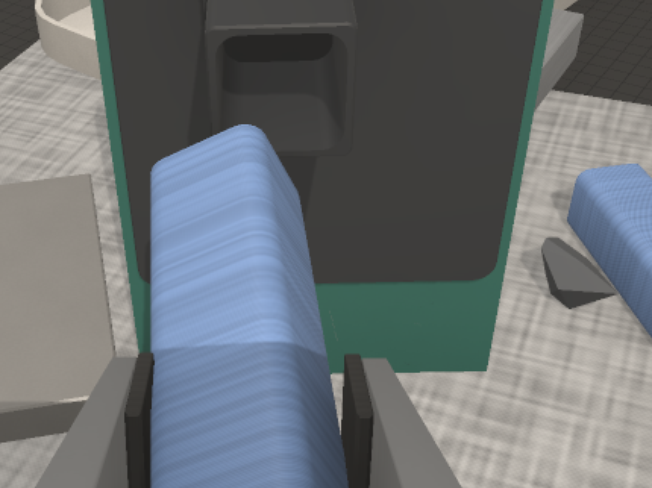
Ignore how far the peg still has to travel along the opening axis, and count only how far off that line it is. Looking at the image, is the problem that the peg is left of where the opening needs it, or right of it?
It's left of it.

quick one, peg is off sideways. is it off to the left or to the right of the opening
to the left

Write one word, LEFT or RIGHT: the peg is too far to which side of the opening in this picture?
LEFT

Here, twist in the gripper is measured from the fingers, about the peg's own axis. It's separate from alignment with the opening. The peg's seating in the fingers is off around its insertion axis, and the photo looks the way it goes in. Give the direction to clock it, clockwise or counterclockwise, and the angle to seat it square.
clockwise, 26°

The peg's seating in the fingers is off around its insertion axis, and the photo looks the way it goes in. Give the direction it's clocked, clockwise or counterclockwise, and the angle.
counterclockwise, 26°

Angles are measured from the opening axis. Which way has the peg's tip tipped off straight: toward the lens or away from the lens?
Toward the lens, by 4°.

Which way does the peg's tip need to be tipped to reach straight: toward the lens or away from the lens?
Away from the lens, by 4°.

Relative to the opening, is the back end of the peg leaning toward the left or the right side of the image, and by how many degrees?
Toward the right side, 4 degrees

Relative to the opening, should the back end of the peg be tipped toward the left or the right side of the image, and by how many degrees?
Toward the left side, 4 degrees

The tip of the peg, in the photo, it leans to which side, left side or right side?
left

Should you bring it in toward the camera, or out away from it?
In toward the camera

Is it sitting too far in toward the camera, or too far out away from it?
Too far out away from it

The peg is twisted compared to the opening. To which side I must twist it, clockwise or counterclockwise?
Clockwise

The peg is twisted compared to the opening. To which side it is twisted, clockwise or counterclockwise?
Counterclockwise
